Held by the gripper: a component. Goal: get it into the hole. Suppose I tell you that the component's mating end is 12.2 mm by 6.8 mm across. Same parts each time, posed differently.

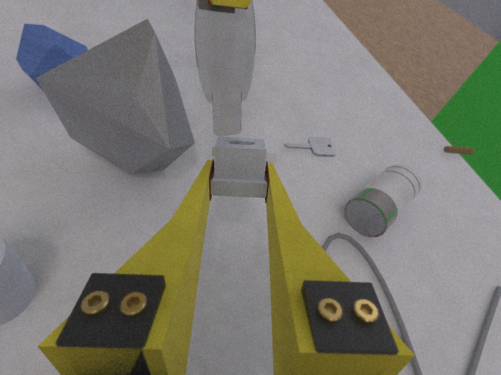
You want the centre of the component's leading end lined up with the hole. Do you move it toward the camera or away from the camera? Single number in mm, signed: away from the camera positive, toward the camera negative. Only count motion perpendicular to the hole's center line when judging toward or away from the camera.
8.0
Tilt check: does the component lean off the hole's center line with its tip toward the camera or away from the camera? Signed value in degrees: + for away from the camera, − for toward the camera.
11
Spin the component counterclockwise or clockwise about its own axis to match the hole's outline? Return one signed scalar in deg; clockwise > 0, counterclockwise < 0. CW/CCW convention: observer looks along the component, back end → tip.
22
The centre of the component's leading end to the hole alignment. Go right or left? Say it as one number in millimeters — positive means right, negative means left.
6.2

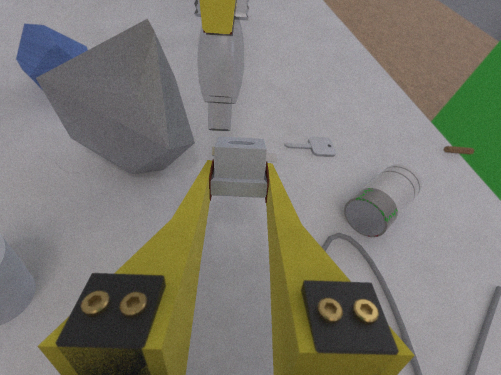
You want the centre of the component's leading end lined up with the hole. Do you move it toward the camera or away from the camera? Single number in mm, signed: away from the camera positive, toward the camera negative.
-21.6
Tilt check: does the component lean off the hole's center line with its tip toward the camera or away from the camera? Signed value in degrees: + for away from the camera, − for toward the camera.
-3
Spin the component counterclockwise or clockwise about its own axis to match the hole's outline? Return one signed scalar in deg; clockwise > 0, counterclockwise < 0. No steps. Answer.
0
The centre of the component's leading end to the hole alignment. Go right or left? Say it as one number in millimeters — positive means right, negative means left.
11.0

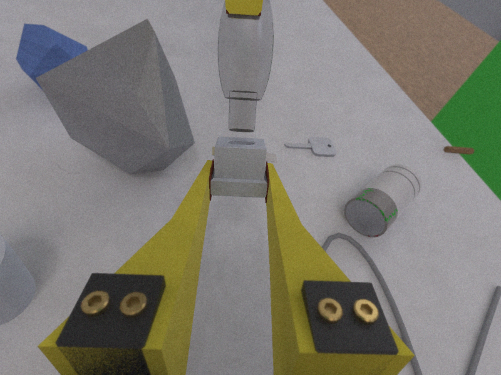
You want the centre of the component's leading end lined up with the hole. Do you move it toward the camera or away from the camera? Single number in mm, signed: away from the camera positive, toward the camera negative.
0.0
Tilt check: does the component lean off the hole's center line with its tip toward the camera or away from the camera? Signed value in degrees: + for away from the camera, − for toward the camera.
0
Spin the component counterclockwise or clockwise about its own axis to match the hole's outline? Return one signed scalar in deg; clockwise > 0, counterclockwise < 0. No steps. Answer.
0
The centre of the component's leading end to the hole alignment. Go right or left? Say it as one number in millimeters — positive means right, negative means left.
0.0

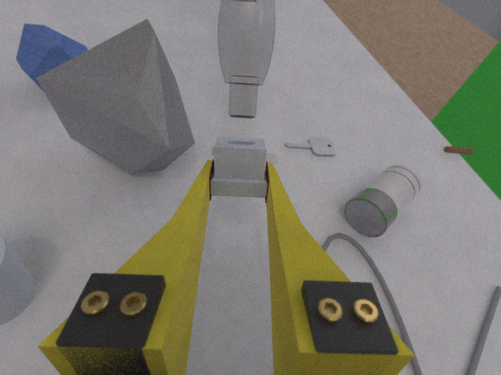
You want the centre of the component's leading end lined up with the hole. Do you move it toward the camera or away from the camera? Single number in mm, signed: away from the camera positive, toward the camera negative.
0.0
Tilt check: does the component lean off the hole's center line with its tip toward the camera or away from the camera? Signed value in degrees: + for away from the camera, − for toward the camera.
0
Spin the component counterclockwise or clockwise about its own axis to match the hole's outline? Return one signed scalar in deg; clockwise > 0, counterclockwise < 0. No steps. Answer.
0
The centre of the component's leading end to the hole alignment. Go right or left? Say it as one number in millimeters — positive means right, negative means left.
0.0

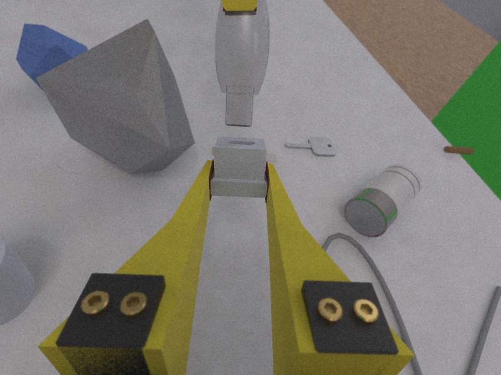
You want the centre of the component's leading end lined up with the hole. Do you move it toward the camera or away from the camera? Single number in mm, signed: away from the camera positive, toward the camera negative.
-0.6
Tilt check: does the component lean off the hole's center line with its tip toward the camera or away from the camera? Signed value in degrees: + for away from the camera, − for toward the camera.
-5
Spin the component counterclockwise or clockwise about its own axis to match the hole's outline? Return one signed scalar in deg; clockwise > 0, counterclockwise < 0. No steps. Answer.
-1
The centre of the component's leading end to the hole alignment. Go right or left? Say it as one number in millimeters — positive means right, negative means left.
1.5

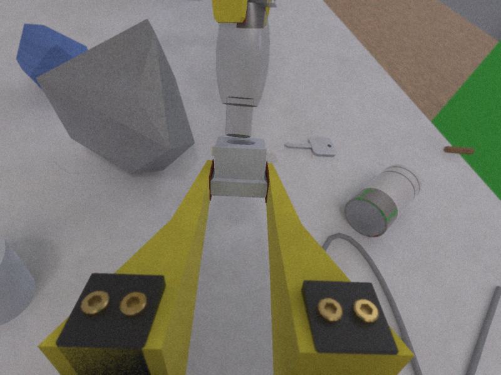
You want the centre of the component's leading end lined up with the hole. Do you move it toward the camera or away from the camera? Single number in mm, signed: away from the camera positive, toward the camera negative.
-0.7
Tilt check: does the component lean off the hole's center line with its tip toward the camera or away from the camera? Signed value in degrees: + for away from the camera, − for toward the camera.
-2
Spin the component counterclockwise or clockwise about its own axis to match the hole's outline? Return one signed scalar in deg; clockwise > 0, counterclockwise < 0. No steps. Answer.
-13
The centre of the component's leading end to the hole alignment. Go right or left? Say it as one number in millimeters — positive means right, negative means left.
1.5

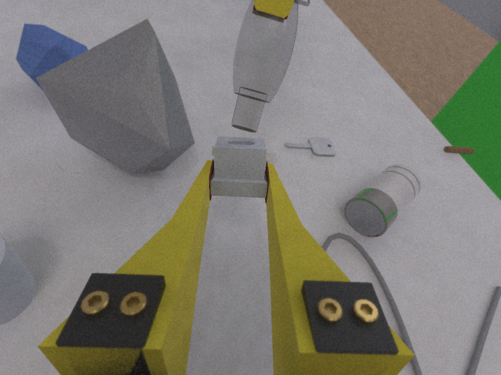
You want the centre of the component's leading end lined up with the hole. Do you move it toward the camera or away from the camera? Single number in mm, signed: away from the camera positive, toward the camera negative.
1.5
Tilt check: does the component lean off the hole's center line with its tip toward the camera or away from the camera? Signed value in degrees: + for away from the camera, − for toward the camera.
0
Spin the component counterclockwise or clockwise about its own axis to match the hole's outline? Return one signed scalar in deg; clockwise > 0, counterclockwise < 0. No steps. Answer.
-5
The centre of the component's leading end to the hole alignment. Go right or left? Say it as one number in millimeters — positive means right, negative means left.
-1.1

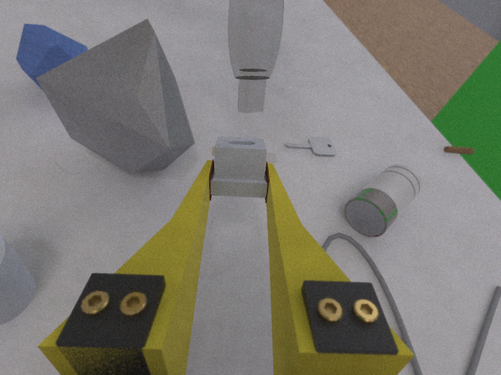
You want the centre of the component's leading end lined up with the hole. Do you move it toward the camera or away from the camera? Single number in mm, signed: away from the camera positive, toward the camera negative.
-0.5
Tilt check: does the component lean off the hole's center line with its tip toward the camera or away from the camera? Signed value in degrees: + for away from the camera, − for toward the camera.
7
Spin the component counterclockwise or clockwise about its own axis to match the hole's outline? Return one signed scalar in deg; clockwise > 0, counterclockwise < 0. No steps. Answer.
25
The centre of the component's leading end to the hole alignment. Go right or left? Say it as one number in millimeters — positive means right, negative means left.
-3.7
